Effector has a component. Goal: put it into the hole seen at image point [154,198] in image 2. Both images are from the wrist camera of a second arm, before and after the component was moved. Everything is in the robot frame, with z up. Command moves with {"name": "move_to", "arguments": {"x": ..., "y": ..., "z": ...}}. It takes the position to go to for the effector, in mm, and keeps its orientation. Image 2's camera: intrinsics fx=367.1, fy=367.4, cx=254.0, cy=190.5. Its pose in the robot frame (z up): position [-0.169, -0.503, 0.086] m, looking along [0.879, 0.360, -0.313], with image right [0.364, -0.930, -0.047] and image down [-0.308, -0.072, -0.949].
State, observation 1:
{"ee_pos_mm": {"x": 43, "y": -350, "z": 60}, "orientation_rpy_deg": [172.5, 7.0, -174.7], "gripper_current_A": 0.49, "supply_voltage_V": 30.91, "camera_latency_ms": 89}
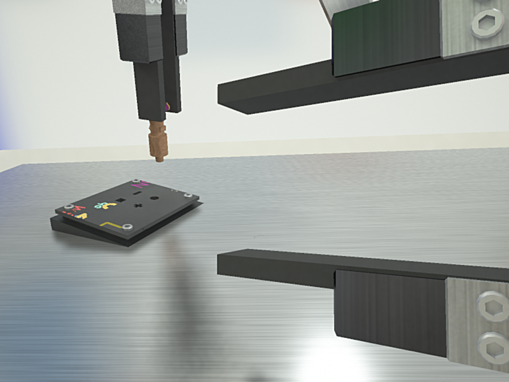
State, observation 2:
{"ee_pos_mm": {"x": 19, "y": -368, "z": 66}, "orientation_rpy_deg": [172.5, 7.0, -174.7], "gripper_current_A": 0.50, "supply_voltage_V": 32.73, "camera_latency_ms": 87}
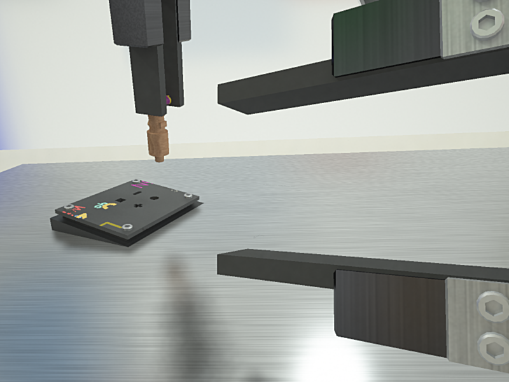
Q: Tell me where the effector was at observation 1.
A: {"x": 43, "y": -350, "z": 60}
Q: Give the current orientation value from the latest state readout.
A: [172.5, 7.0, -174.7]
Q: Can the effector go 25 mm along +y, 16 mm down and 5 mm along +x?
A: {"name": "move_to", "arguments": {"x": 24, "y": -343, "z": 50}}
